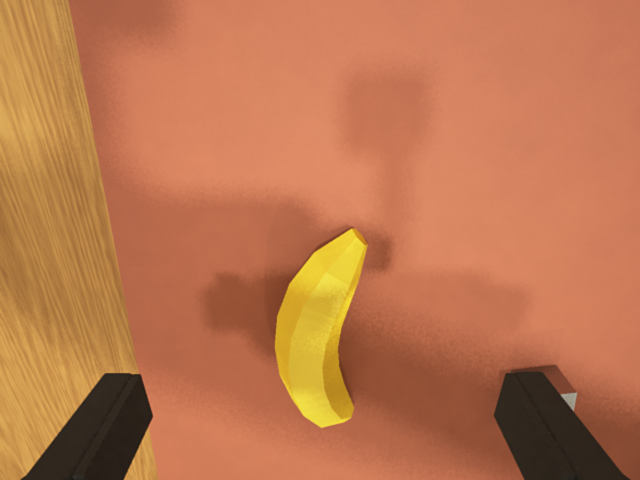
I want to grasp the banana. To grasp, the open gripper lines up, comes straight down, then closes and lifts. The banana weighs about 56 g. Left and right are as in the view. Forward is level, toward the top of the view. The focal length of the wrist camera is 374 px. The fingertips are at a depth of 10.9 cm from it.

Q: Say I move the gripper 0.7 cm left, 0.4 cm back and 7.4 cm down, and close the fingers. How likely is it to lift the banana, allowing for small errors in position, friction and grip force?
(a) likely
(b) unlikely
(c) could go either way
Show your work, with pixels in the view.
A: Open fingertips: [200, 274] and [415, 273]
Their height above the table: 0.5 cm
Way in: clear.
The fingers overlap it by 2.1 cm from their tips.
Width at the pads: 3.4 cm
Once gripped, the pads press on it head-on.
Weight: about 56 g
Center of mass: [317, 346], 3.7 cm horizontally from the middle of where it's gripped
The pads can hold that.
Answer: a

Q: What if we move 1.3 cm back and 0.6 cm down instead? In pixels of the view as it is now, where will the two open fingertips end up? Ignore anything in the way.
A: [164, 409] and [482, 408]

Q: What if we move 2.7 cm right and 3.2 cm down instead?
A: [257, 324] and [535, 323]
